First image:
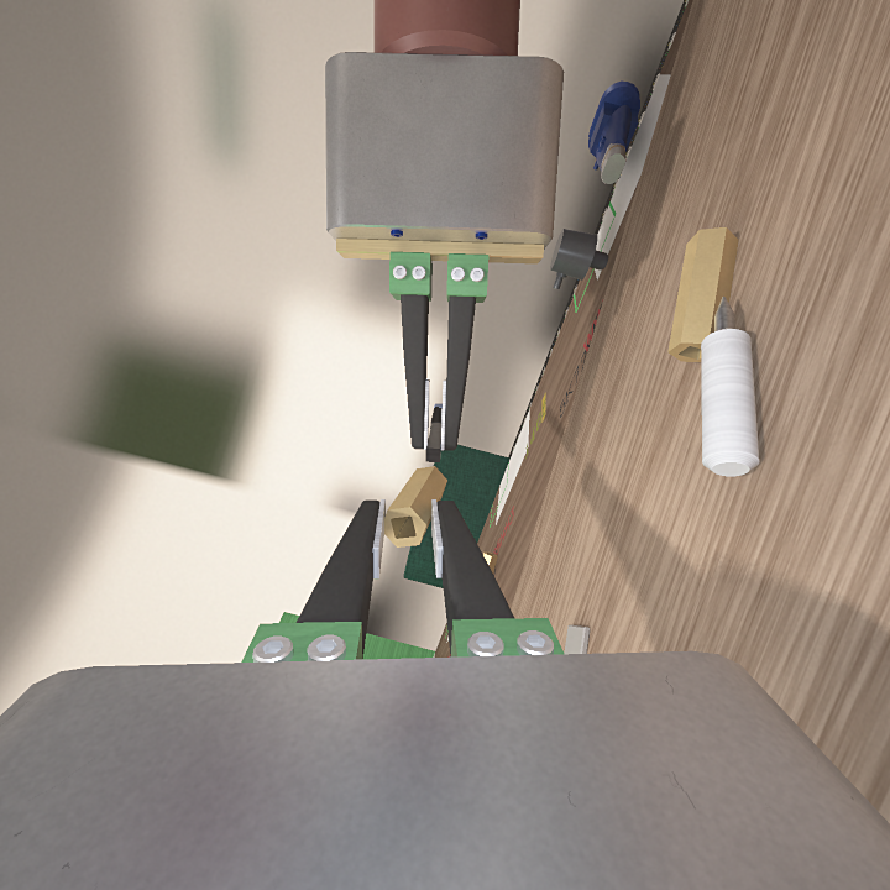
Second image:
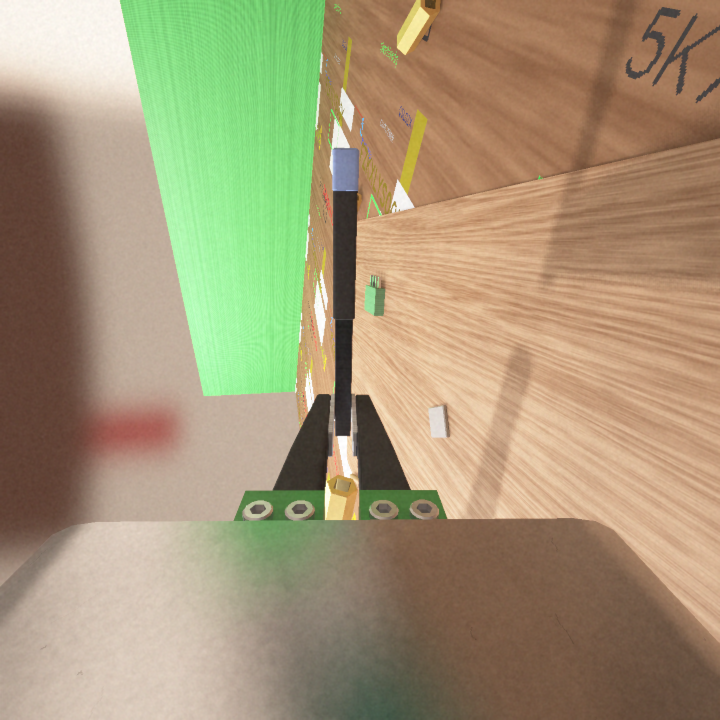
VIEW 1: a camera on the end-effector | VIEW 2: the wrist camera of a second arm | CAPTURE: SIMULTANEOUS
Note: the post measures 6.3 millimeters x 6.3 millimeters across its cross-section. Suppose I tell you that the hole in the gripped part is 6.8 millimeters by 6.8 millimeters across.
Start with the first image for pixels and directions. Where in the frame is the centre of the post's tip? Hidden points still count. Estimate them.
x=433, y=455
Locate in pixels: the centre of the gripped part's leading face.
x=429, y=482
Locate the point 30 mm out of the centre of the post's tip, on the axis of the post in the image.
x=429, y=478
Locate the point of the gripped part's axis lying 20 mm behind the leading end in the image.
x=417, y=503
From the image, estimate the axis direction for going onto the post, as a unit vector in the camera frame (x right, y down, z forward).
[0.02, -0.27, 0.96]
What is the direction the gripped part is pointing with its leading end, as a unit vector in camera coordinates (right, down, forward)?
[0.17, -0.27, 0.95]
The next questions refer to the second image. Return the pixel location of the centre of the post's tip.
x=342, y=431
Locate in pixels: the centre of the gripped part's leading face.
x=342, y=485
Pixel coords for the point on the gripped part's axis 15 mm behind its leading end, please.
x=337, y=510
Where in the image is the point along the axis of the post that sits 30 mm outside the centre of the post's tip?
x=342, y=488
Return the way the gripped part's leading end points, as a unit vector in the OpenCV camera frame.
[0.17, -0.90, -0.40]
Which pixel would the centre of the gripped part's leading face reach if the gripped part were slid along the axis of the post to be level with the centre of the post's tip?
x=342, y=429
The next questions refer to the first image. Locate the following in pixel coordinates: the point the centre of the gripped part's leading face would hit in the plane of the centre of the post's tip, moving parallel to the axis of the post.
x=433, y=458
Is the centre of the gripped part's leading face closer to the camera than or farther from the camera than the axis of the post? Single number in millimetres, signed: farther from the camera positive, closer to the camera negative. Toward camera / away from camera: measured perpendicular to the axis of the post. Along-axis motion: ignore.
2
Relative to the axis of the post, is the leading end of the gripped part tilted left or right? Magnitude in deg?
8° right
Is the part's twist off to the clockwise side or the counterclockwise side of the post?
counterclockwise
